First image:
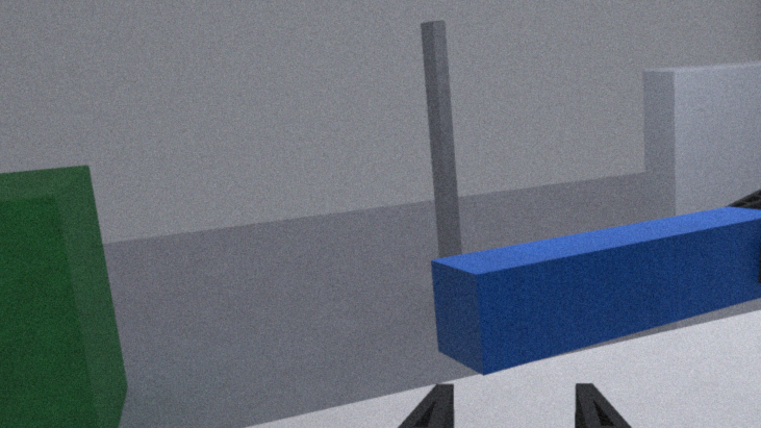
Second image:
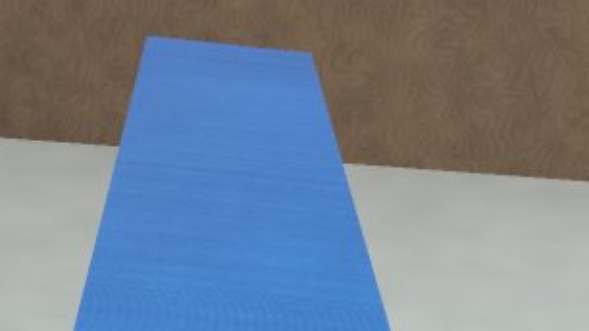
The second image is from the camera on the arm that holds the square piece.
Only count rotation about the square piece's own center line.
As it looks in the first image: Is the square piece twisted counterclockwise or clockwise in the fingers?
counterclockwise
